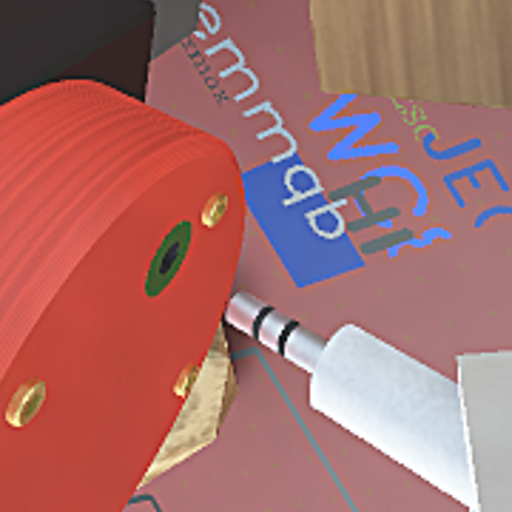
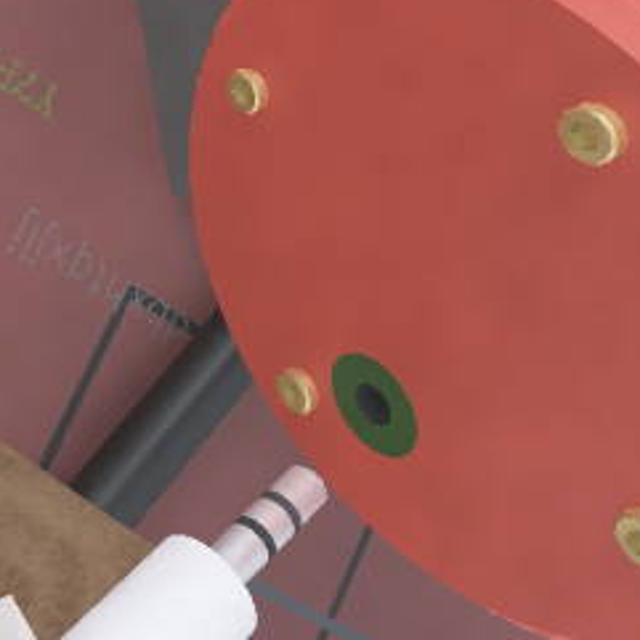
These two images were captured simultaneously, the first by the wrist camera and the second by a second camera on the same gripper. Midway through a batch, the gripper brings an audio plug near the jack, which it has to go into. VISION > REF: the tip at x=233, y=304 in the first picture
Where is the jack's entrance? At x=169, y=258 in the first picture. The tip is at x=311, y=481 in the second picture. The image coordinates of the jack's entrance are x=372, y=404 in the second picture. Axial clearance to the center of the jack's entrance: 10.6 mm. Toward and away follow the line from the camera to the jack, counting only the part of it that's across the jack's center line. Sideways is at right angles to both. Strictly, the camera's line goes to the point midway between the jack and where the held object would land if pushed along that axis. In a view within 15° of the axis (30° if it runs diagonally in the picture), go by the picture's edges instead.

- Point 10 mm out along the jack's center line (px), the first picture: x=241, y=296
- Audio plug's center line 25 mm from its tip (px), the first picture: x=427, y=421
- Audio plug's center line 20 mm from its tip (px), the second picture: x=158, y=634
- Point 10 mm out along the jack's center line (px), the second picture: x=285, y=444
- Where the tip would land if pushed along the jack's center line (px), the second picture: x=405, y=436
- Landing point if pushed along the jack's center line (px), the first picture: x=154, y=262
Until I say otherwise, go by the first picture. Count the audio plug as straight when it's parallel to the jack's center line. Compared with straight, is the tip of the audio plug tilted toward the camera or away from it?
The tip is tilted 14° away from the camera.
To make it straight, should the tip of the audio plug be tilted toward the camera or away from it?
The tip should be tilted 14° toward the camera.
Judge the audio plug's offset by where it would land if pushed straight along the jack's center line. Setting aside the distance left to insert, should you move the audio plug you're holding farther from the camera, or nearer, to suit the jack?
Farther
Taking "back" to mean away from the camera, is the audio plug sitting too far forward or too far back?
too far forward
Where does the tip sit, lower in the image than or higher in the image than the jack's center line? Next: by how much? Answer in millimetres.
Lower, 1 mm
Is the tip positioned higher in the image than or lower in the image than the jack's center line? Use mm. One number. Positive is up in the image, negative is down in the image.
-1
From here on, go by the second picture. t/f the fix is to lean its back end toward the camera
false
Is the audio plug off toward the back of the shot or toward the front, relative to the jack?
Toward the front
